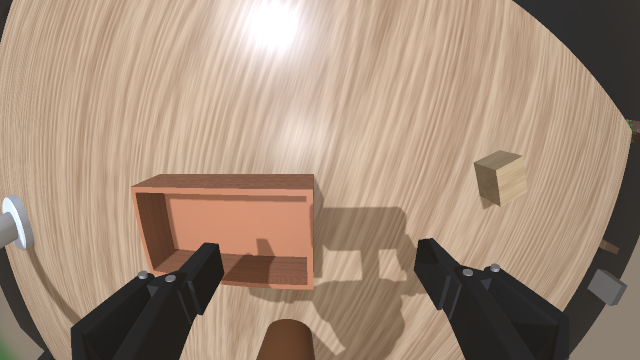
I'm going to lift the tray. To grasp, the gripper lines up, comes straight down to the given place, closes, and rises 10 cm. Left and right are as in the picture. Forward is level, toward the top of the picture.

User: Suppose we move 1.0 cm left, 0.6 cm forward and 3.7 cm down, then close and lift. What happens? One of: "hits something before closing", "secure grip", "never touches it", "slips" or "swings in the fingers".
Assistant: secure grip

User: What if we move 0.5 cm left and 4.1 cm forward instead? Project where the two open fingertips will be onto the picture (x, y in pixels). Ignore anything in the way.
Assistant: (201, 184) and (415, 180)

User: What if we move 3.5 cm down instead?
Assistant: (239, 231) and (397, 228)

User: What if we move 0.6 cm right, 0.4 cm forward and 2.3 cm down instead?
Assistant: (243, 235) and (413, 230)

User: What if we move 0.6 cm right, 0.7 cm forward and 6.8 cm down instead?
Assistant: (256, 205) and (392, 203)

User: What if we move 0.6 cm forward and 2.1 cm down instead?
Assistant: (231, 232) and (405, 229)

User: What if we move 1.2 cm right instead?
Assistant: (242, 260) and (435, 253)

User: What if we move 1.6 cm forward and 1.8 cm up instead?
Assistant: (204, 249) and (433, 244)
